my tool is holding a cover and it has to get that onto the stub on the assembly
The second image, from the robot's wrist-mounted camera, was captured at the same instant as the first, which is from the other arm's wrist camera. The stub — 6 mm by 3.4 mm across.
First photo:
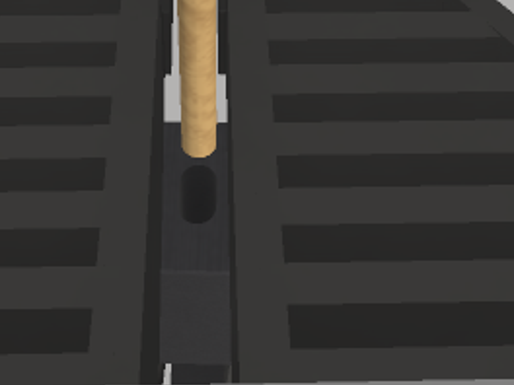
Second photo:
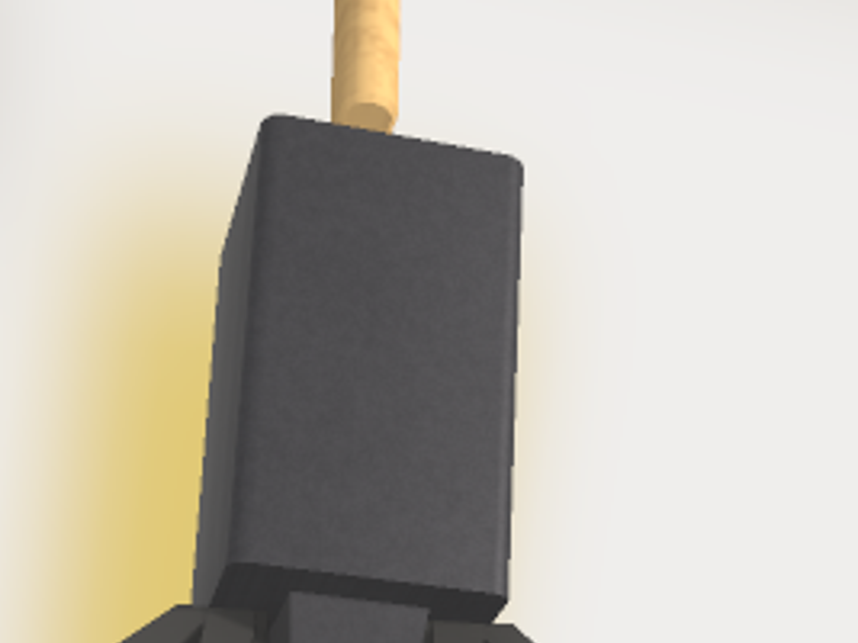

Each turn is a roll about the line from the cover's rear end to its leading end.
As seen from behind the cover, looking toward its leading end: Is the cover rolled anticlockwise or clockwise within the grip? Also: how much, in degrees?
11° clockwise
